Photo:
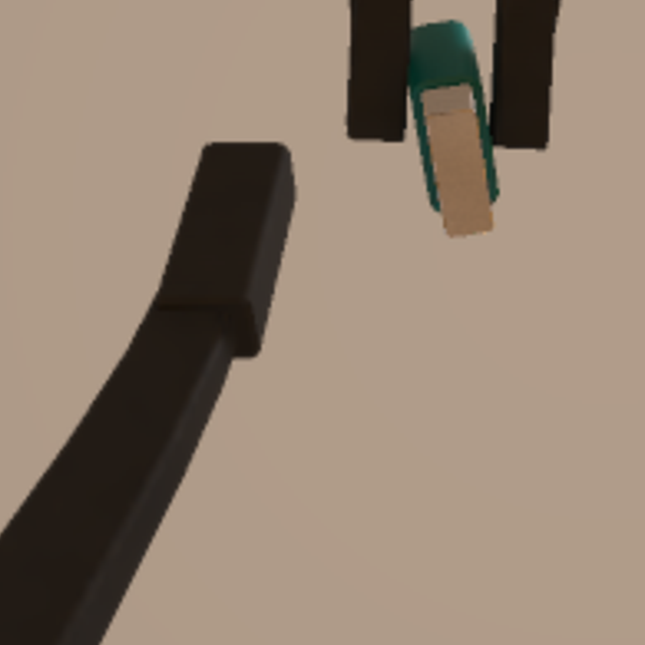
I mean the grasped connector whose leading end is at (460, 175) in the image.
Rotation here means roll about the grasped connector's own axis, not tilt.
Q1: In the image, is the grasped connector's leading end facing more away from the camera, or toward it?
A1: Toward
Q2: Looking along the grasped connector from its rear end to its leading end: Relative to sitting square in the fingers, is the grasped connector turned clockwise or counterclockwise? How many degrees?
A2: Clockwise, 14°
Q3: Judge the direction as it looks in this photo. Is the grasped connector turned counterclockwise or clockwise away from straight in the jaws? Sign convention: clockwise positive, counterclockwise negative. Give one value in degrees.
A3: -14
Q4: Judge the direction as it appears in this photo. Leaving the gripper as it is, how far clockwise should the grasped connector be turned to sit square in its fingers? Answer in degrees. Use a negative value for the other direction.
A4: 14
